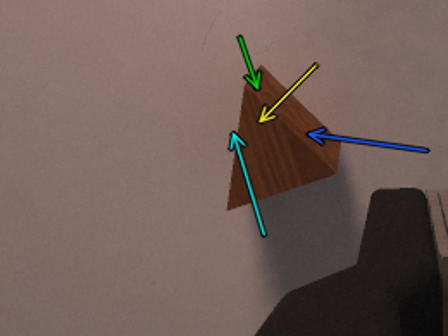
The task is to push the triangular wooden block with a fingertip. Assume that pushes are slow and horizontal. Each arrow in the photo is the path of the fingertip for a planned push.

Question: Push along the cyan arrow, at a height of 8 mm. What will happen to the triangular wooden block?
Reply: It slides, and turns clockwise by about 40° (seen from above).
